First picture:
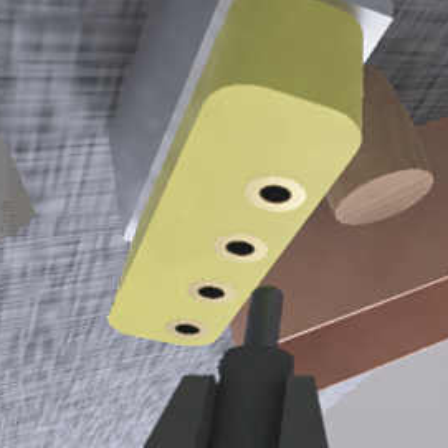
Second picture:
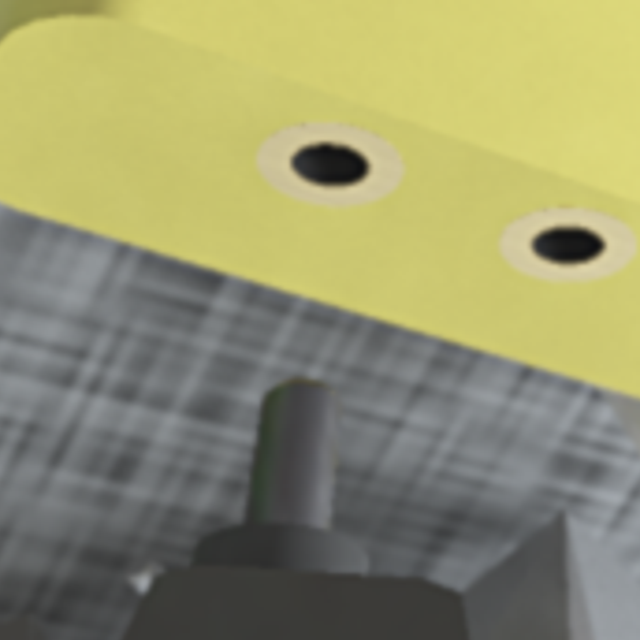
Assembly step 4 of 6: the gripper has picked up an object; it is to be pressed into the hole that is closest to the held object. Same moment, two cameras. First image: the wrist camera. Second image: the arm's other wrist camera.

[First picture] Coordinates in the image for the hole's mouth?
(275, 194)
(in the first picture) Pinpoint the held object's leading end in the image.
(267, 290)
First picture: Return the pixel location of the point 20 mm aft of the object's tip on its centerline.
(250, 424)
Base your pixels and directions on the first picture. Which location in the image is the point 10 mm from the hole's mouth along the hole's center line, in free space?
(268, 242)
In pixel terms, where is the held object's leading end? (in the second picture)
(303, 391)
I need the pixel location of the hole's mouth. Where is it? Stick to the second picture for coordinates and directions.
(330, 165)
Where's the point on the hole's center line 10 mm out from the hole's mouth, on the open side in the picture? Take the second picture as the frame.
(313, 282)
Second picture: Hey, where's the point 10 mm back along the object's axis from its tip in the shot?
(283, 542)
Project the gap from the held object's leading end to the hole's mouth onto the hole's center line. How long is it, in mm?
18.6 mm
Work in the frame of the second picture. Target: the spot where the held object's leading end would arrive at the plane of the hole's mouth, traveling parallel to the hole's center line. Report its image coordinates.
(337, 158)
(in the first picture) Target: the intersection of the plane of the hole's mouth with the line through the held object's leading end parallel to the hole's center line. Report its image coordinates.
(280, 195)
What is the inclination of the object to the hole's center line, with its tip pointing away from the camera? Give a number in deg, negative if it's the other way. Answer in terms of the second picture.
0.0
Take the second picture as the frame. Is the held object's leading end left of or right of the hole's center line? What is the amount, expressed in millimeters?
right, 0.5 mm
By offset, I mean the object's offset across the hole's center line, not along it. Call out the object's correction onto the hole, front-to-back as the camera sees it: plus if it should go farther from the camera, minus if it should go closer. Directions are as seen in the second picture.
+0.9 mm
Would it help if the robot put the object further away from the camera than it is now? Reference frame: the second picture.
Yes
